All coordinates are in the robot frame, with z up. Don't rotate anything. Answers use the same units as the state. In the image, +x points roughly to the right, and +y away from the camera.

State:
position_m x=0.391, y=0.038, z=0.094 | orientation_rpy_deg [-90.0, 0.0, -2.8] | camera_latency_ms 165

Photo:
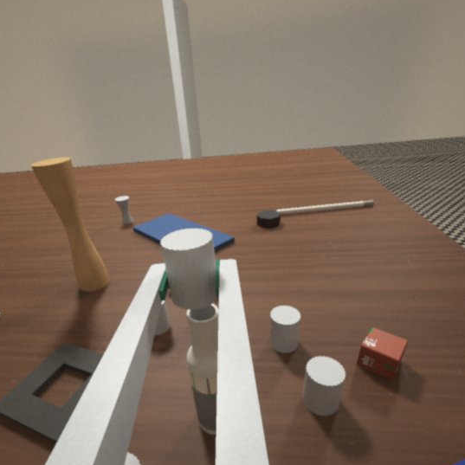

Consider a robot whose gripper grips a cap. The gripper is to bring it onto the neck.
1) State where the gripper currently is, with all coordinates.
x=0.391, y=0.038, z=0.094
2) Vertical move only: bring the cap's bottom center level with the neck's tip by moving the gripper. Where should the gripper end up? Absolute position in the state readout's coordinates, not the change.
x=0.391, y=0.038, z=0.085
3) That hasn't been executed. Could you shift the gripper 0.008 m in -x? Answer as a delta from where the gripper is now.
x=-0.008, y=0.000, z=0.000
